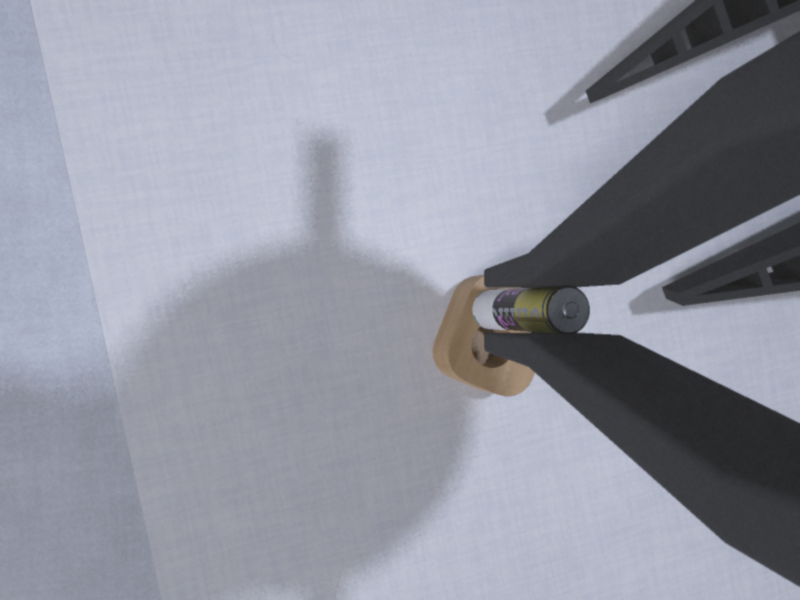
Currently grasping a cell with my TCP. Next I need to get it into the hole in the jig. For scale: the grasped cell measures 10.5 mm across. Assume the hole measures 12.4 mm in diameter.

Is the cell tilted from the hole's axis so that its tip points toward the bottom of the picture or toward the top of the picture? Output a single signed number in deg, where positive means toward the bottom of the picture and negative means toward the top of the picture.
0

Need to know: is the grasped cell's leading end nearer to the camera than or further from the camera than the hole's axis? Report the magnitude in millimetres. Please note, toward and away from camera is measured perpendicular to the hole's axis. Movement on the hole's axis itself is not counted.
1.4 mm nearer

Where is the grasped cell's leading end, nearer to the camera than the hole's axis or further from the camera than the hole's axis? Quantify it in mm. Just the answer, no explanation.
1.4 mm nearer

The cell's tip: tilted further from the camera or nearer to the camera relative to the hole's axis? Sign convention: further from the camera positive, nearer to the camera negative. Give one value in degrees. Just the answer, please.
0

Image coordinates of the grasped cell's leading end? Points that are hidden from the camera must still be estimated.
(490, 309)

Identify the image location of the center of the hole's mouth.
(492, 345)

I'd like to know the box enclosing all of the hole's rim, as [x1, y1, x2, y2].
[471, 322, 513, 368]

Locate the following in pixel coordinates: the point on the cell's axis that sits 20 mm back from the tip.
(521, 309)

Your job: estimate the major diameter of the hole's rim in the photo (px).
46

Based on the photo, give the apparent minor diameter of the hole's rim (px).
42

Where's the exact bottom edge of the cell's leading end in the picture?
(489, 328)

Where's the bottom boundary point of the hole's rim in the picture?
(491, 367)

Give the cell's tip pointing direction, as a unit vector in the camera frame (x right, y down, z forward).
[-0.26, 0.01, 0.96]

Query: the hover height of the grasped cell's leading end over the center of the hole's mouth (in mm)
0.2

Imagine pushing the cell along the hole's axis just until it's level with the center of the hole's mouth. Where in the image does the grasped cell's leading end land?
(489, 309)
